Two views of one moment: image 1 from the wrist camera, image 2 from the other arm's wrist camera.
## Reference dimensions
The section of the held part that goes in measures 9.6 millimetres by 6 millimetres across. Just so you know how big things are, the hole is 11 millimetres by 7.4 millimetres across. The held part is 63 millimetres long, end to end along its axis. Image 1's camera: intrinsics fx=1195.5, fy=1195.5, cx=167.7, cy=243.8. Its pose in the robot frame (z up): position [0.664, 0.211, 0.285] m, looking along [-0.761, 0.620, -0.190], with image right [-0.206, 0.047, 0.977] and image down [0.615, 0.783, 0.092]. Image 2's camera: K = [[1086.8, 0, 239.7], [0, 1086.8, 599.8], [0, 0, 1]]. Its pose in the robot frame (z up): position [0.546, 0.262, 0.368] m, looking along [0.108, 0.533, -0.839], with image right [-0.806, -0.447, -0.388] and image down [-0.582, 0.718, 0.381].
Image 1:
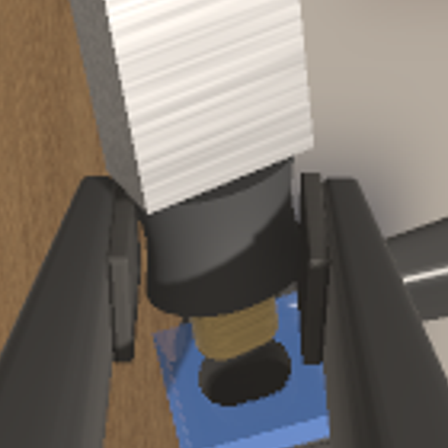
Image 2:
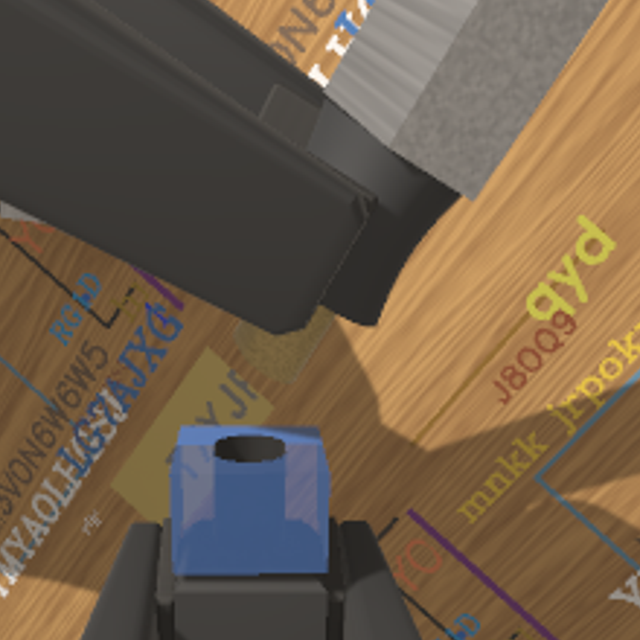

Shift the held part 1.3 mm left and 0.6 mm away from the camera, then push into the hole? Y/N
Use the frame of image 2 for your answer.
No. Swing the held part's back end 31 degrees left and 7 degrees away from the camera, pivoting on its tip. Twist it 18 degrees clockwise, as seen from its back end. Then make that move, and guide it straight in.
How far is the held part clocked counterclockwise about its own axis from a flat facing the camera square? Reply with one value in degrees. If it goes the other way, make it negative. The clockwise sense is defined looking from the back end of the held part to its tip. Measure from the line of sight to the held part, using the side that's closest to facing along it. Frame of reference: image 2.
26
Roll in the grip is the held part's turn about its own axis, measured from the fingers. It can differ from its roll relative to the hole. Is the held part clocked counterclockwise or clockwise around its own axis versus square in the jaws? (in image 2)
Counterclockwise
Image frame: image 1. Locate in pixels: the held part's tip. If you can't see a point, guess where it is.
(237,336)
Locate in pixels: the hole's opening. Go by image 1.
(244,371)
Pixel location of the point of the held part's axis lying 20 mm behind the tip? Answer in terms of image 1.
(213,183)
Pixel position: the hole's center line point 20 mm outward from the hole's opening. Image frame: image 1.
(222,317)
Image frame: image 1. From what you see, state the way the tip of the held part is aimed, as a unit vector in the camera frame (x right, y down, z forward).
[0.15, 0.80, 0.57]
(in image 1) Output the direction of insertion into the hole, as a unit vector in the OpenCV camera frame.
[0.17, 0.37, 0.91]
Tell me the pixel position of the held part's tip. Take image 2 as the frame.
(262,358)
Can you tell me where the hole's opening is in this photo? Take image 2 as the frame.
(249,448)
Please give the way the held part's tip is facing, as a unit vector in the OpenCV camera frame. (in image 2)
[-0.51, 0.74, 0.44]
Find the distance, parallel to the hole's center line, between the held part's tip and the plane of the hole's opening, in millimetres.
9.2 mm
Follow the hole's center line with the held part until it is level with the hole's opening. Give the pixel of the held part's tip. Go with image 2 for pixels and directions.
(262,449)
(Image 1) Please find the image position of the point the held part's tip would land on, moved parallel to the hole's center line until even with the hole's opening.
(246,359)
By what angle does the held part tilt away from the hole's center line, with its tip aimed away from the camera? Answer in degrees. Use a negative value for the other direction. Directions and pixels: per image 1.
-31
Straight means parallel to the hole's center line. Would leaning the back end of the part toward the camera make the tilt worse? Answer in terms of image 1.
No
